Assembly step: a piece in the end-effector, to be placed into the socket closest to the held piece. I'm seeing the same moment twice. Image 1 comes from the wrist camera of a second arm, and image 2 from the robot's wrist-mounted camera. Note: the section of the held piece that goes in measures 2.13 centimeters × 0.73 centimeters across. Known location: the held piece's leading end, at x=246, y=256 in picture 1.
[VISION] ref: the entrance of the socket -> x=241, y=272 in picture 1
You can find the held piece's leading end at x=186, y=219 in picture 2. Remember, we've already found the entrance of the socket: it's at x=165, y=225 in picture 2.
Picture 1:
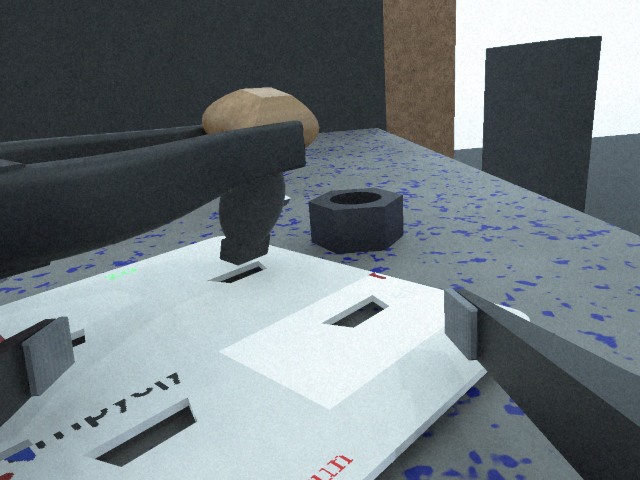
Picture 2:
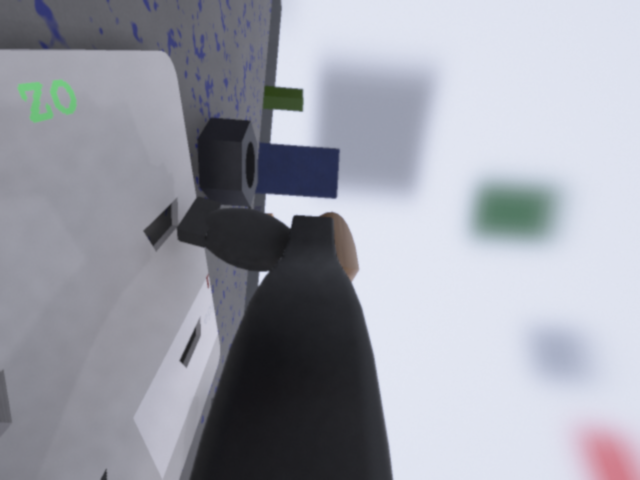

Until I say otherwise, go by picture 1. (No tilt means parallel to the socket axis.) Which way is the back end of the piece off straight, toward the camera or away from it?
Toward the camera, by 12°.
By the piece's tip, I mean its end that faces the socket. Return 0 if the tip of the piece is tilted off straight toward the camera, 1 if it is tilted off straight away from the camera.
1
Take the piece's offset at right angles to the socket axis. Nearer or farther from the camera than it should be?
farther
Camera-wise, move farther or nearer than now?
Nearer
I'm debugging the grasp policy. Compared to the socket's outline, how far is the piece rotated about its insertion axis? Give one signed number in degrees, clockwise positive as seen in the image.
-5°
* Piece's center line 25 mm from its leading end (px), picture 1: x=253, y=197
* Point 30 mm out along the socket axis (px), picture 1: x=231, y=197
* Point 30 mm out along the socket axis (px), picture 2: x=254, y=231
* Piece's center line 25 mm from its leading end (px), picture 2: x=257, y=239
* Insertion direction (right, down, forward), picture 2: [-1.00, -0.06, -0.04]
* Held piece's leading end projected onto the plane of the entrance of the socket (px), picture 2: x=169, y=218
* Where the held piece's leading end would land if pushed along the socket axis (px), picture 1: x=248, y=269
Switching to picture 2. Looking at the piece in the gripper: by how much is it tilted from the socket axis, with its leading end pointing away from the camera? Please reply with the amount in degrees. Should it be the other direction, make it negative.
-11
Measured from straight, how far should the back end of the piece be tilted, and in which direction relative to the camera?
11°, toward the camera
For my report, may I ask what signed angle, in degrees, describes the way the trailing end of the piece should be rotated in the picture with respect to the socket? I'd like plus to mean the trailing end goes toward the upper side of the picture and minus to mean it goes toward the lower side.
+13°
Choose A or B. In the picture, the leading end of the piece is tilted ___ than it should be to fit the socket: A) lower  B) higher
B
